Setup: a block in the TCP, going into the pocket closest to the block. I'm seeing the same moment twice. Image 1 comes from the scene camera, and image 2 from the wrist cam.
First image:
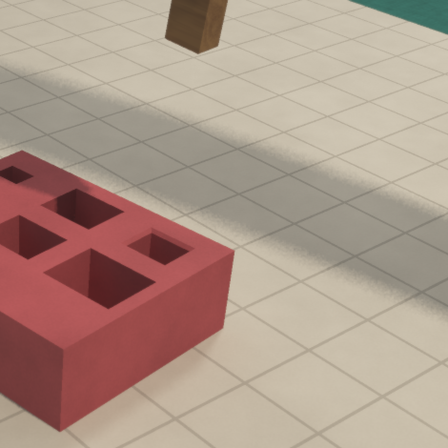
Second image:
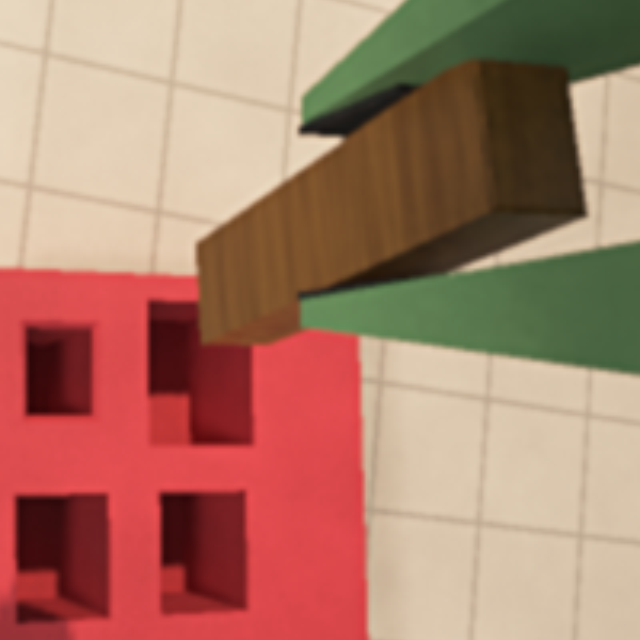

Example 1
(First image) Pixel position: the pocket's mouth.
[157, 245]
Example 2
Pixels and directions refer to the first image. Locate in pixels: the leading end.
[191, 43]
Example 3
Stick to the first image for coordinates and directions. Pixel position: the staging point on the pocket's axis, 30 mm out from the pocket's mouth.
[164, 176]
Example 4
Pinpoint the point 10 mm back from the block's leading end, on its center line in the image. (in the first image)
[196, 15]
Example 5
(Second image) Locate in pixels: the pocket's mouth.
[61, 371]
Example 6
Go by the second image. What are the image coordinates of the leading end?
[230, 295]
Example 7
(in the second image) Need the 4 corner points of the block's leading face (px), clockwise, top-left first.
[196, 248], [257, 250], [264, 342], [203, 341]
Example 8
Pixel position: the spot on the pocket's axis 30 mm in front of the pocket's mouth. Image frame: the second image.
[109, 359]
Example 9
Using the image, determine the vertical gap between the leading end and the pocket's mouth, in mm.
82.4 mm
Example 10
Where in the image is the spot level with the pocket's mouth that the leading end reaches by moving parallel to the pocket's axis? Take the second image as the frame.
[58, 348]
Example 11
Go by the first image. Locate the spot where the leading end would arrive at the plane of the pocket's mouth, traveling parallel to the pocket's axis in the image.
[168, 250]
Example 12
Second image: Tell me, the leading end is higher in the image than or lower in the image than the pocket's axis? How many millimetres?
higher, 5.0 mm
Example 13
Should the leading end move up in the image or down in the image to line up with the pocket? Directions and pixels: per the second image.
down
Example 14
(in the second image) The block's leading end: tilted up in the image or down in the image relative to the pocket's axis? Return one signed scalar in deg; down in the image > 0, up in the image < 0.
6
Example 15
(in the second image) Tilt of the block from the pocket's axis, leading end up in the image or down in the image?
down
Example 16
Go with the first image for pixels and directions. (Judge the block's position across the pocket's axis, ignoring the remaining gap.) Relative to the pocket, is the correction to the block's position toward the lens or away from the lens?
Away from the lens
